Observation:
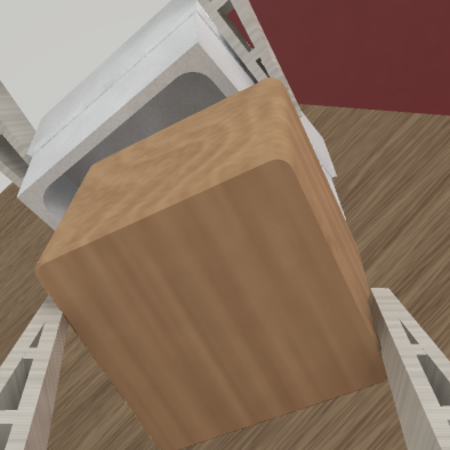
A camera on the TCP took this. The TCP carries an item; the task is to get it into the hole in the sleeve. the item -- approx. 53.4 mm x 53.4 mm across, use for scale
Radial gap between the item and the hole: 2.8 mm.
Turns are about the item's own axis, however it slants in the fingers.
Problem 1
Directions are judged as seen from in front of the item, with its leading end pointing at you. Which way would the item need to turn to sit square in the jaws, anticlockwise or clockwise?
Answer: Anticlockwise
